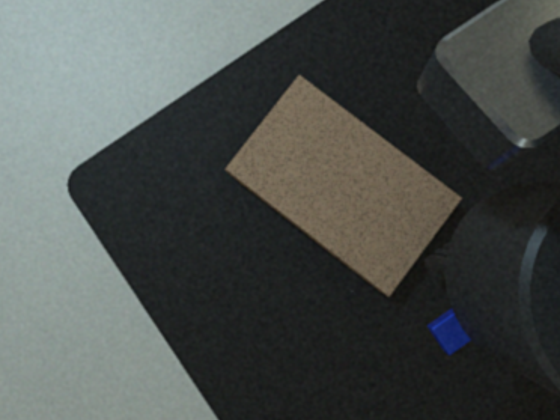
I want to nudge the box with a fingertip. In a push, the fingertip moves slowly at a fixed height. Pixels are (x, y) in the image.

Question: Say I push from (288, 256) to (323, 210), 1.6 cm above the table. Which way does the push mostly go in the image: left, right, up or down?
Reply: up

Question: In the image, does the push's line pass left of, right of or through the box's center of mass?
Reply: Through it

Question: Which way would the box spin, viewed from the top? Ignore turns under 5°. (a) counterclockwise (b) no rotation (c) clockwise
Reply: b
